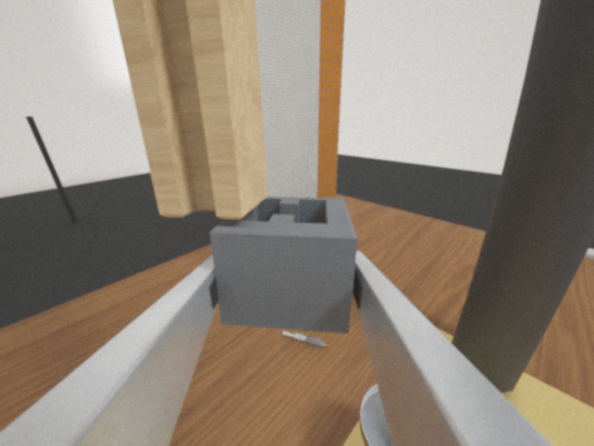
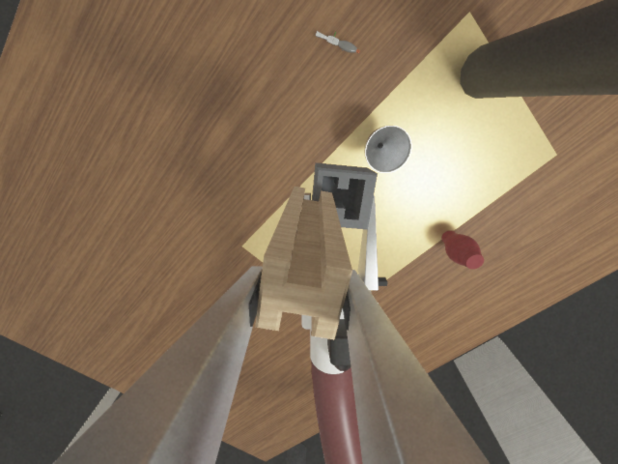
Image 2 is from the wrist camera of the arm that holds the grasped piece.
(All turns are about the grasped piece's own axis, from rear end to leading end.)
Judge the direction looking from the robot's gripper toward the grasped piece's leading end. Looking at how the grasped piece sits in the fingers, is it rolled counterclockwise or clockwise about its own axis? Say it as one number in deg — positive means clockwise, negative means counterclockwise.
8

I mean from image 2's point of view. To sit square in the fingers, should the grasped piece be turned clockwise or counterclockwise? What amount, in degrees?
counterclockwise, 8°
